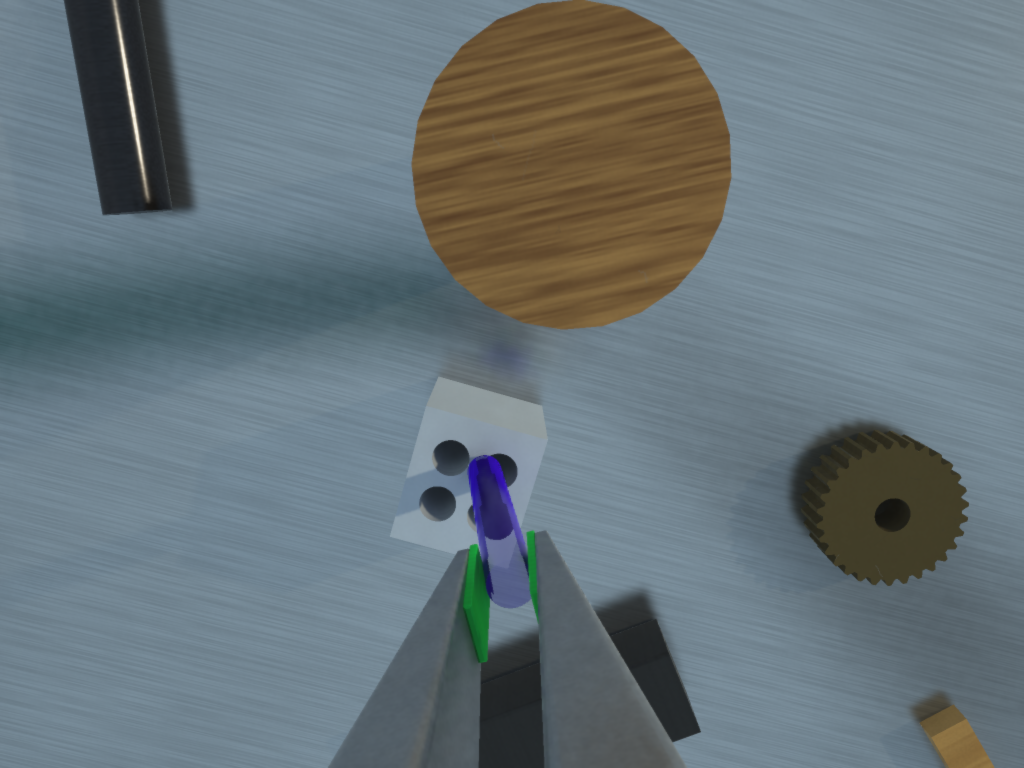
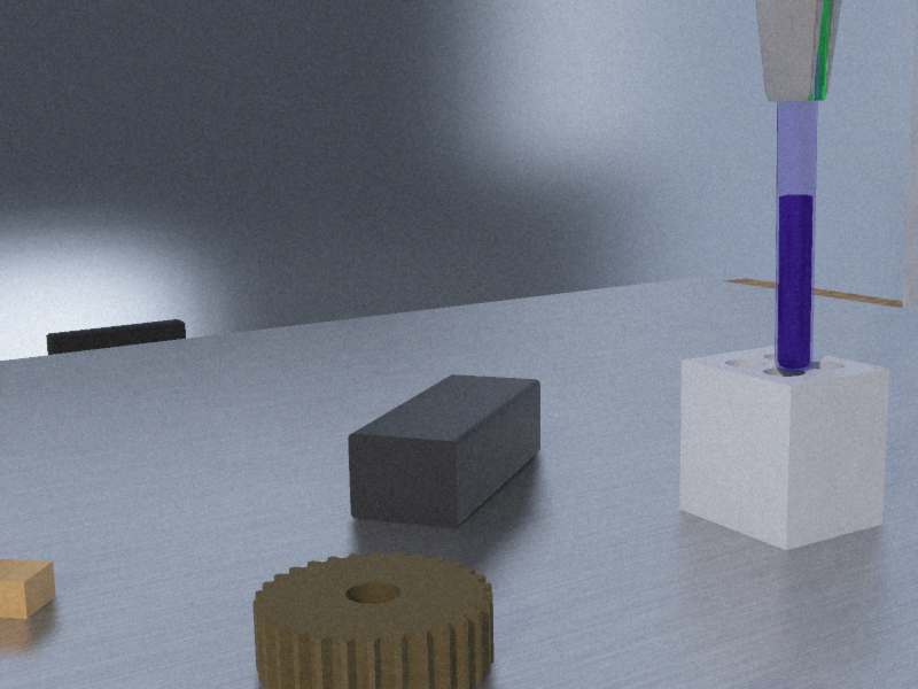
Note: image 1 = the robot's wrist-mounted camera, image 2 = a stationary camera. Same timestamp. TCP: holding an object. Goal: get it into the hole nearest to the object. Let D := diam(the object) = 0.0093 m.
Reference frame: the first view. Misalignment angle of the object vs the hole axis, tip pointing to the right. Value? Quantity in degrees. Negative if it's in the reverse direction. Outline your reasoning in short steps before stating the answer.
Tip at (484, 470)
50 mm back along its center line: (499, 533)
If it were straight, that would be at (477, 541)
The difference has a component of 21.1 px to the right
At about 4.66 px/mm, that's 21.1 / 4.66 = 4.5 mm
Its back end leans asin(4.5 / 50) = 5° that way, so its tip points to the left
Answer: -5
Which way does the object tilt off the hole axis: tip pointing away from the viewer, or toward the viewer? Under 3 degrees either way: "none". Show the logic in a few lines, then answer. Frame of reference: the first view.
If it were straight, the object would be seen about 18° from end-on
It's seen about 16° from end-on
Its back end leans 18 - 16 = 2° toward the viewer, so its tip points away from the viewer
Answer: none
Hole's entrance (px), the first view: (499, 471)
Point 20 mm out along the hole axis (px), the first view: (498, 495)
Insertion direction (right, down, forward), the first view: [0.00, -0.20, 0.98]
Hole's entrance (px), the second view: (784, 372)
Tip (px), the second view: (793, 367)
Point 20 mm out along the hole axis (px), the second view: (786, 292)
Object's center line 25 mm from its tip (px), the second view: (795, 270)
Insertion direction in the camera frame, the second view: [0.02, 0.98, 0.19]
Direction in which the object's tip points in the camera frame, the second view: [0.06, 0.96, 0.27]
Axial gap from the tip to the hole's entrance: 0.6 mm
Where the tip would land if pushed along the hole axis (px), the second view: (793, 369)
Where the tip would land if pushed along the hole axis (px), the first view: (484, 470)
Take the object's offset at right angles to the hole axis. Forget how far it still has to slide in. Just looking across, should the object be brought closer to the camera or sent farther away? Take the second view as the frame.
closer
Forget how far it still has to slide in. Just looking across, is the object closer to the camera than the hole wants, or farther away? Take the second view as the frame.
farther away
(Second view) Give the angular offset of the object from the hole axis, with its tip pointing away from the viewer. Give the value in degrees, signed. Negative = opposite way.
6
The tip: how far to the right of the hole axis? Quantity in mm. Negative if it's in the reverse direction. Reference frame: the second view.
2.2
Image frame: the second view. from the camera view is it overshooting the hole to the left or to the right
to the right
